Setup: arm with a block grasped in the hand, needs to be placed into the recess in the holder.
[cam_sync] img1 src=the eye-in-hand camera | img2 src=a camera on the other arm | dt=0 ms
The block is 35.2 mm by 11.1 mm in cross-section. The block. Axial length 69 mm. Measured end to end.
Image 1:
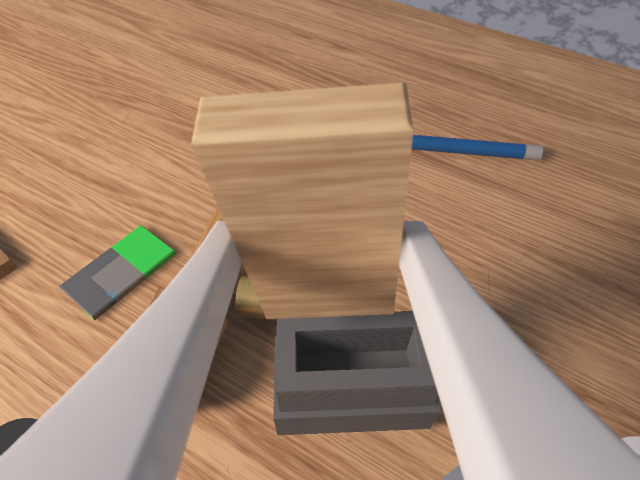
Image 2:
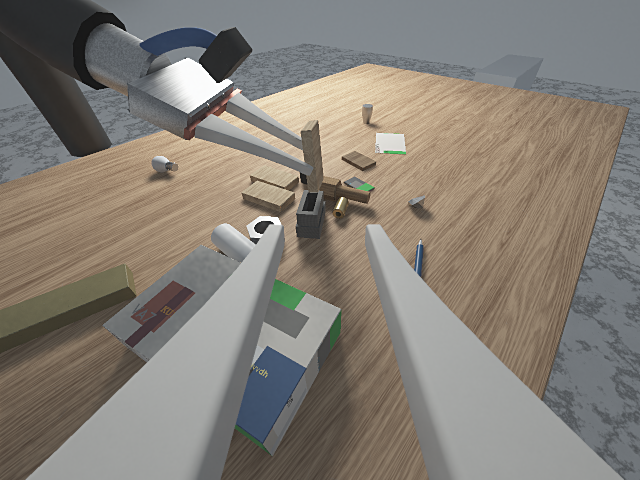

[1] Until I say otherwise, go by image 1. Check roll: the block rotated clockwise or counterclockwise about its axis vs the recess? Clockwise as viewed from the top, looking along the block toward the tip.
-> clockwise
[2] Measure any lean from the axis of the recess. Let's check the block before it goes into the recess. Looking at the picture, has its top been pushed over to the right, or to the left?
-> Left
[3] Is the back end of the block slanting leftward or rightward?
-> It slants leftward.
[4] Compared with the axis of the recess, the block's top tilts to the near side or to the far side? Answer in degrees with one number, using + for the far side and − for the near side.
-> -4.9
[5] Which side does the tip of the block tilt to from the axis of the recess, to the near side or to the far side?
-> far side
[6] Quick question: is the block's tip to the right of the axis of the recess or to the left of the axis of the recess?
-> left
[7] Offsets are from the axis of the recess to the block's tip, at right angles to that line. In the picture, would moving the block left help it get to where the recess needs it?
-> No
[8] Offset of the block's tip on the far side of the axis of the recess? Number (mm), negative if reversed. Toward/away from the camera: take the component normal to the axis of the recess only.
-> +5.7
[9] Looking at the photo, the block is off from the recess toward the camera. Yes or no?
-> No
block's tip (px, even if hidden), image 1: (329, 299)
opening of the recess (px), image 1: (356, 348)
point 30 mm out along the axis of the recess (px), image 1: (363, 297)
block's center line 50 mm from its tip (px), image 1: (312, 185)
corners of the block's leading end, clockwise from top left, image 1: (271, 287), (387, 282), (390, 312), (269, 317)
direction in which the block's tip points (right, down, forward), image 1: [0.08, 0.54, 0.84]
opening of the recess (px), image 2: (310, 201)
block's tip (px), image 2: (316, 185)
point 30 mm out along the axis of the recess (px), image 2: (308, 180)
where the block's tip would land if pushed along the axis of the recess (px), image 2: (317, 198)
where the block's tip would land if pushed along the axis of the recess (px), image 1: (328, 329)
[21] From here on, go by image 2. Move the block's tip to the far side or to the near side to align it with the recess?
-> near side
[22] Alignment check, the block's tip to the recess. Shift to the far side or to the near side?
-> near side
